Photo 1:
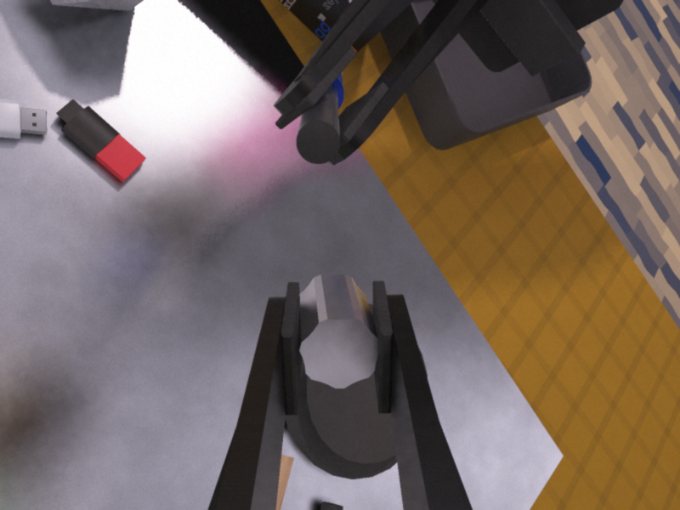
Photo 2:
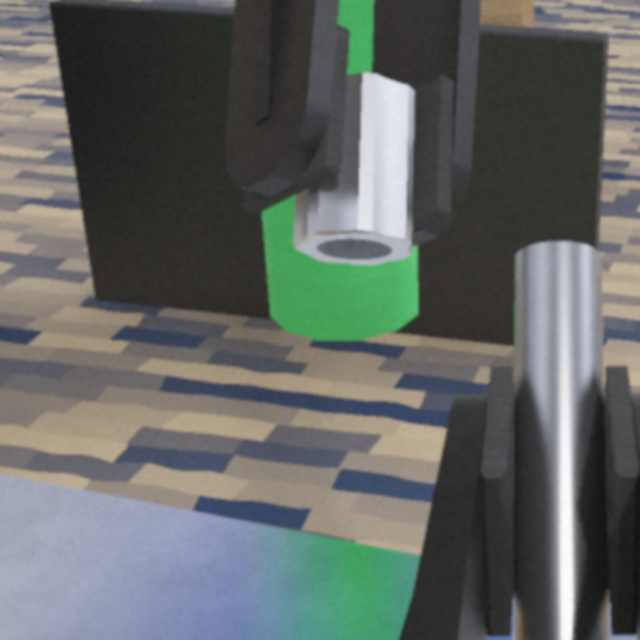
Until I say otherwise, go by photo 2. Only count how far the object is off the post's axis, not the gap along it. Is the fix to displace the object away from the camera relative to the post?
No
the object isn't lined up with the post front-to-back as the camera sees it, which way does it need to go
forward, toward the camera
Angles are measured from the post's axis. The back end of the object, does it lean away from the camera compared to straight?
No
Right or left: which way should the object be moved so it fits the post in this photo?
right
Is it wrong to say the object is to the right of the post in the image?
Yes
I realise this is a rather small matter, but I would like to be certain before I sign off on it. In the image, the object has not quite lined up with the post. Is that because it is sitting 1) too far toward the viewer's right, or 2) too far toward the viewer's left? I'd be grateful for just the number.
2
